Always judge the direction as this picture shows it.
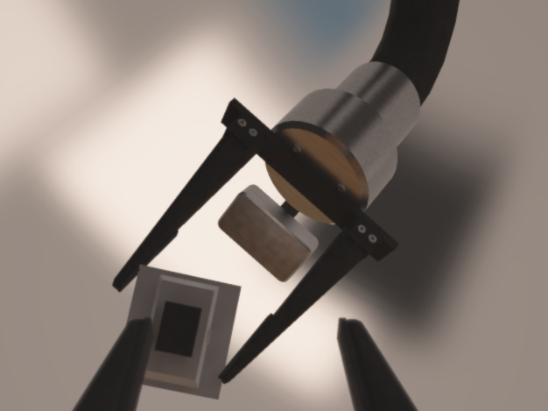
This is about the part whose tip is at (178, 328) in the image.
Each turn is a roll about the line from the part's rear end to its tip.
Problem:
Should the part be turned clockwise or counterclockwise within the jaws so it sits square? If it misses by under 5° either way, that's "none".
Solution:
Clockwise
